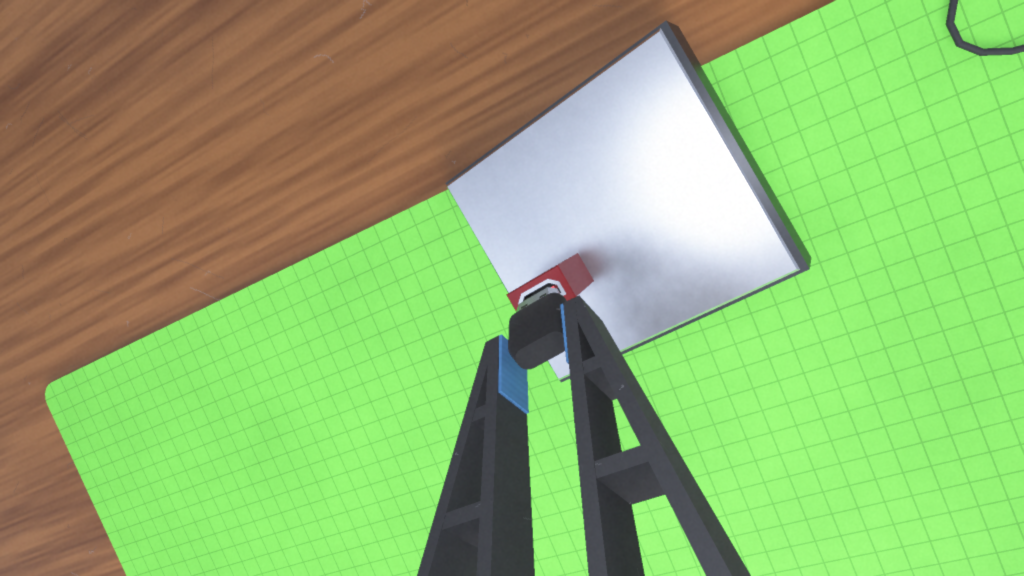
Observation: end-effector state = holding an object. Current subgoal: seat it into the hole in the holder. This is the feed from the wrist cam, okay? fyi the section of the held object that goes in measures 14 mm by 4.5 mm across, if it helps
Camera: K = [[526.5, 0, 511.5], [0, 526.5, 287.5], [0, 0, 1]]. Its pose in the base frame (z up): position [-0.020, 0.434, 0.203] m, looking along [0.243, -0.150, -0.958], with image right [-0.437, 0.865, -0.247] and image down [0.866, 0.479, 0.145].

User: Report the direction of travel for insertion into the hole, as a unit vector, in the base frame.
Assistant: [-0.13, 0.08, -0.99]

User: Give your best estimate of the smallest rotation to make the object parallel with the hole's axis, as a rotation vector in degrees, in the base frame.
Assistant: [22, 2, -3]

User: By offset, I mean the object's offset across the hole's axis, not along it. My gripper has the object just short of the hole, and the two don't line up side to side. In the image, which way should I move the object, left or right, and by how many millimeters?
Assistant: Left, 5 mm

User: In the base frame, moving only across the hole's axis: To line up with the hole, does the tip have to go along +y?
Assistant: no

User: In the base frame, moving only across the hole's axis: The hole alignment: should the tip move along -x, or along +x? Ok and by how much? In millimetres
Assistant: 5 mm +x

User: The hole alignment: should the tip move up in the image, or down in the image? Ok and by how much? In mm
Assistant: 3 mm down

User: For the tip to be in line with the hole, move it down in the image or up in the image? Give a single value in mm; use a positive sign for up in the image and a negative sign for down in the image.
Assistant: -3

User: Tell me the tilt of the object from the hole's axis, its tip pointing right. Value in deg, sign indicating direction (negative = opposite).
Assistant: -21

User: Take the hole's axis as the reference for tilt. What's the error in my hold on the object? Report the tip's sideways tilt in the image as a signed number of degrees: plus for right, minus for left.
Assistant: -21°

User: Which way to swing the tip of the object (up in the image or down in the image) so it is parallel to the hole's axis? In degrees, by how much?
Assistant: 8° down

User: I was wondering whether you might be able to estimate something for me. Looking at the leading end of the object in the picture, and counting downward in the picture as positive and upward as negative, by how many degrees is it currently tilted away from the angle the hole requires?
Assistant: -8°

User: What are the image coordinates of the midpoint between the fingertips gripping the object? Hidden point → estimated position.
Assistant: (542, 331)

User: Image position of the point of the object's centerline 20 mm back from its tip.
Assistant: (539, 331)

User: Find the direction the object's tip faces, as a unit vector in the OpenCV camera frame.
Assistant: [0.01, -0.36, 0.93]

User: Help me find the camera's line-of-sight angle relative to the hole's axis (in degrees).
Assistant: 23

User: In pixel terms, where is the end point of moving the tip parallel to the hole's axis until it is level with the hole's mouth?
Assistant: (555, 288)
